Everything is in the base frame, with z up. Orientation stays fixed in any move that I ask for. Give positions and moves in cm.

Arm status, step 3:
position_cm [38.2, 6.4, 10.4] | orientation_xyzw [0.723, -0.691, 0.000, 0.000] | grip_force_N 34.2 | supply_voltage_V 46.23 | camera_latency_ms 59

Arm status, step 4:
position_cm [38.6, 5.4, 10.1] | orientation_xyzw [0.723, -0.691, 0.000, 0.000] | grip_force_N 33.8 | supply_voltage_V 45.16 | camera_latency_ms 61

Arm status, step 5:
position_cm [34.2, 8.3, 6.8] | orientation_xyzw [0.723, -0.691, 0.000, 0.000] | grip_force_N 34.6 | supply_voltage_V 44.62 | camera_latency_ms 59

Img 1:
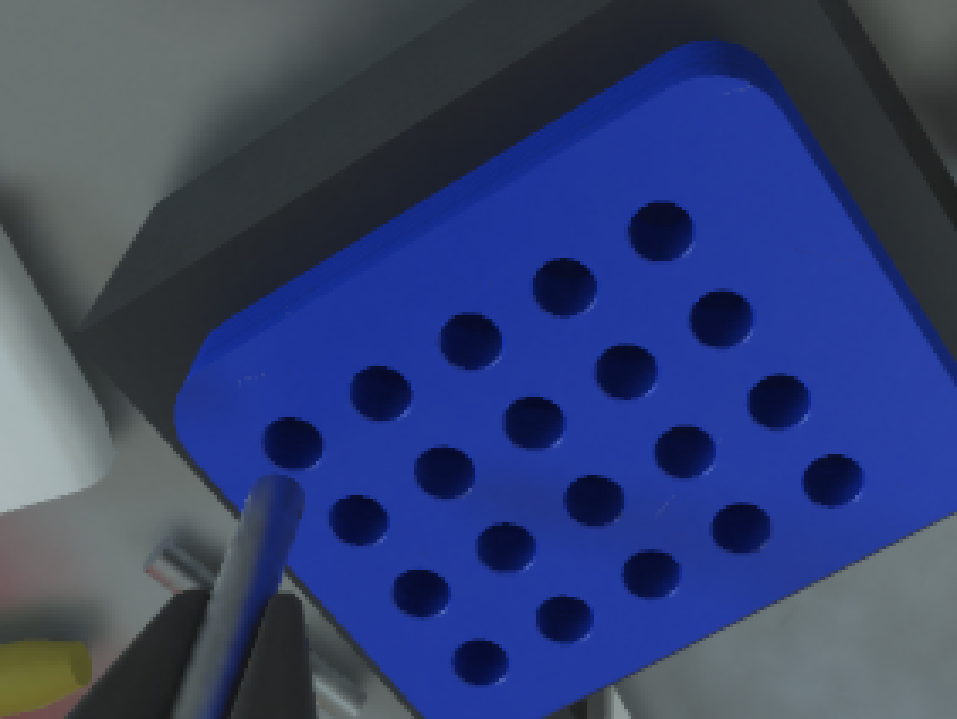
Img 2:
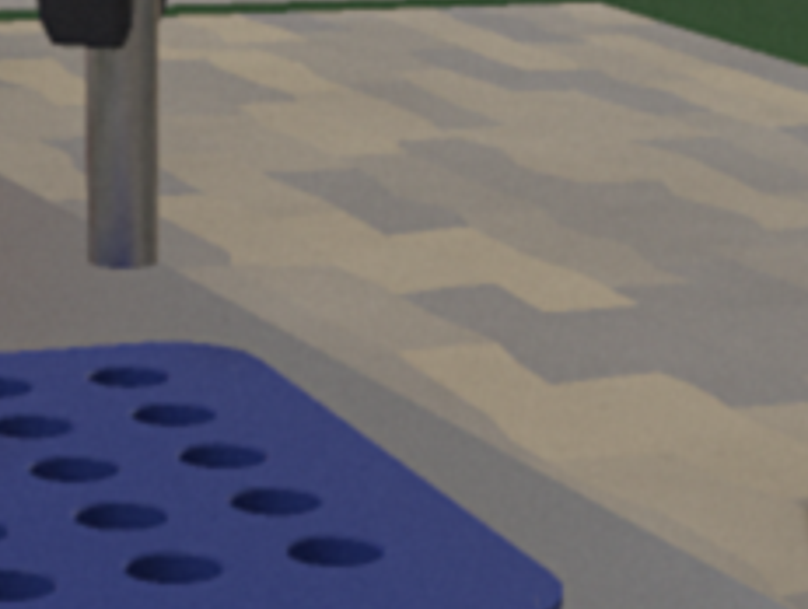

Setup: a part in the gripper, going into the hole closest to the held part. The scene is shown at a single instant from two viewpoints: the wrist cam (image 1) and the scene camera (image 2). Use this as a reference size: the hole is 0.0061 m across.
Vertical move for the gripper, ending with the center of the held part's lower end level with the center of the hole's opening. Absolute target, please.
[34.2, 8.3, 5.9]
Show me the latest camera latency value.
59 ms
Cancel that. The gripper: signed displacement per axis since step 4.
[-4.4, 2.9, -3.3]
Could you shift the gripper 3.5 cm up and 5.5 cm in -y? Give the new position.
[34.2, 2.8, 10.3]
